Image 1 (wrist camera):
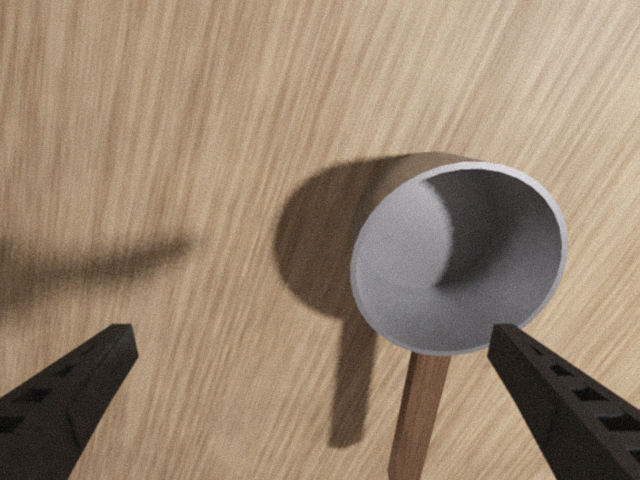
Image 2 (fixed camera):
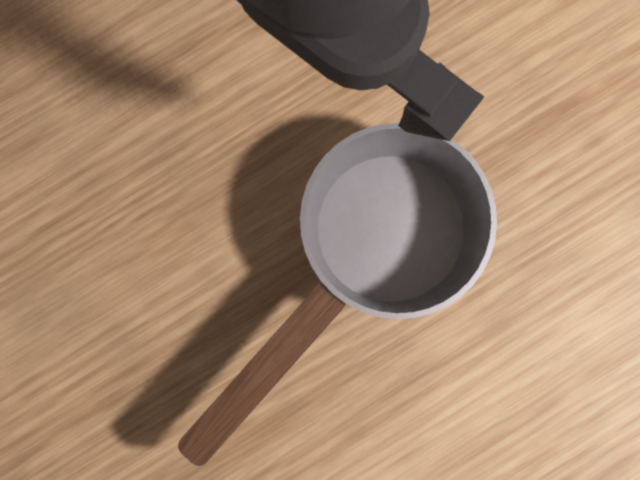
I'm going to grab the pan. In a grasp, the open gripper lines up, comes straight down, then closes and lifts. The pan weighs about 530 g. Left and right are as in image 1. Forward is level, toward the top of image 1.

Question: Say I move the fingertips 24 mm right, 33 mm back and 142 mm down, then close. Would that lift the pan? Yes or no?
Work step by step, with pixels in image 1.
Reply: Open fingertips: [273, 246] and [428, 246]
Their height above the table: 34 mm
Way in: clear.
The fingers overlap it by 36 mm from their tips.
Width at the pads: 7 mm
Once gripped, the pads press on it about 5° from head-on.
Weight: about 530 g
Center of mass: [434, 253], 58 mm horizontally from the middle of where it's gripped
The pads can hold that.
Answer: Yes

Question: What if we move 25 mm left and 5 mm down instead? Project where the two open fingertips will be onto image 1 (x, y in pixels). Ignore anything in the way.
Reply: [59, 329] and [400, 329]

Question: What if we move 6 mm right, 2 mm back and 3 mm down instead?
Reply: [160, 338] and [504, 338]

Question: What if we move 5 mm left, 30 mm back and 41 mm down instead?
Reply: [179, 337] and [424, 337]

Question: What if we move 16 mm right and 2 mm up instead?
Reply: [190, 345] and [549, 345]

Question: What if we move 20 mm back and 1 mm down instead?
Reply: [149, 391] and [476, 390]

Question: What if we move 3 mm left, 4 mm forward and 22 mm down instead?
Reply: [152, 289] and [455, 290]

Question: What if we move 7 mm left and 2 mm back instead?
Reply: [113, 346] and [464, 346]

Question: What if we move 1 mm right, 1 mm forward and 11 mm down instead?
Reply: [155, 315] and [480, 315]
